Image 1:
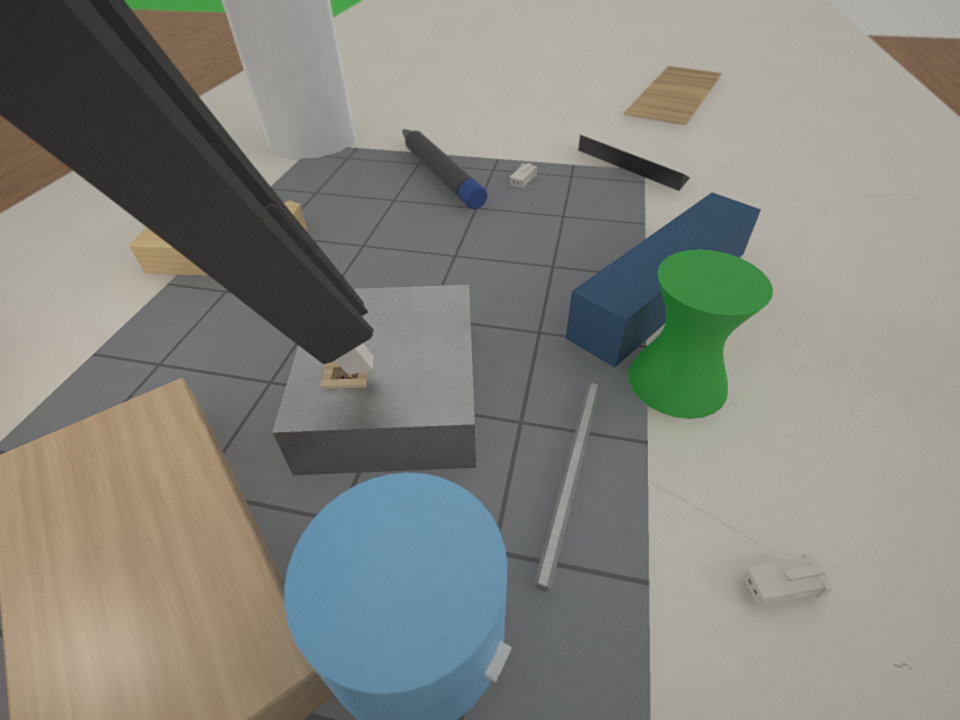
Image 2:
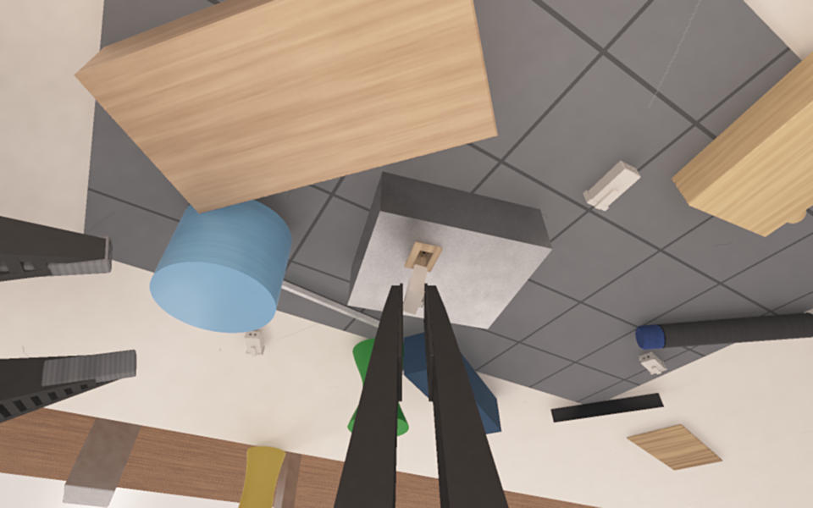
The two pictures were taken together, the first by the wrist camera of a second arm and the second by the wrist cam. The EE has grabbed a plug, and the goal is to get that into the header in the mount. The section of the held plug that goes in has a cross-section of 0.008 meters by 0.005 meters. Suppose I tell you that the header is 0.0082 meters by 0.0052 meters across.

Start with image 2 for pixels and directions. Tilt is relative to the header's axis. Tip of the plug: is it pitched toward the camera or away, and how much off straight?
Away, 18°
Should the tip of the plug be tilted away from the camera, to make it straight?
No
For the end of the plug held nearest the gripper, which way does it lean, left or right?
left
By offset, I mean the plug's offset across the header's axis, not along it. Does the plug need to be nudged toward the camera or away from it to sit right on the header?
Toward it
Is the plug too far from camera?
Yes
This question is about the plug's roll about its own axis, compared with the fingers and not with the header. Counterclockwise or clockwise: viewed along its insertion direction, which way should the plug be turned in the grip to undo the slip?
It should be turned counterclockwise in the grip.
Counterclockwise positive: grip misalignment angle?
-18°
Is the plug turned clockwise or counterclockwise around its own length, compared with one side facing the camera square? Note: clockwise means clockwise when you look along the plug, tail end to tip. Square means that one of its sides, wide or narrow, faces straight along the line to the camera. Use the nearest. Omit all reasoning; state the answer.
Clockwise
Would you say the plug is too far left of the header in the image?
Yes
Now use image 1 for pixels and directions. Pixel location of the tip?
(361, 365)
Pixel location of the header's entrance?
(345, 372)
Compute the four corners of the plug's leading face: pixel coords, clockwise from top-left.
(349, 361), (373, 356), (373, 370), (348, 375)
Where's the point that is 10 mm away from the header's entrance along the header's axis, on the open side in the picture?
(338, 349)
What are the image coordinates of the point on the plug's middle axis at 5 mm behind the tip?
(354, 357)
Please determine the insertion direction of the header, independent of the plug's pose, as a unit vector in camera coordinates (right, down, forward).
[0.02, 0.71, 0.70]
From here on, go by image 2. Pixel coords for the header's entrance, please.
(423, 258)
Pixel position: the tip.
(418, 273)
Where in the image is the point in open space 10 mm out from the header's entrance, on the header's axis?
(423, 279)
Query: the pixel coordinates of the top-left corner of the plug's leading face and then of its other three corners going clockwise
(415, 263), (427, 267), (421, 284), (408, 279)
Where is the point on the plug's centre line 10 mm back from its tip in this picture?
(415, 288)
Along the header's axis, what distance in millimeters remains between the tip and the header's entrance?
3 mm
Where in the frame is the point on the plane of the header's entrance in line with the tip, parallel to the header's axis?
(418, 267)
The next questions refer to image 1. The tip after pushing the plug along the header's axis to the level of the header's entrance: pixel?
(363, 372)
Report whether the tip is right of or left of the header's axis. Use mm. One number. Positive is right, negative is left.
+5
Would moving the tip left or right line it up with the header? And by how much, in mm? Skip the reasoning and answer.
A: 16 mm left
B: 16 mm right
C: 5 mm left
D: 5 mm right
C
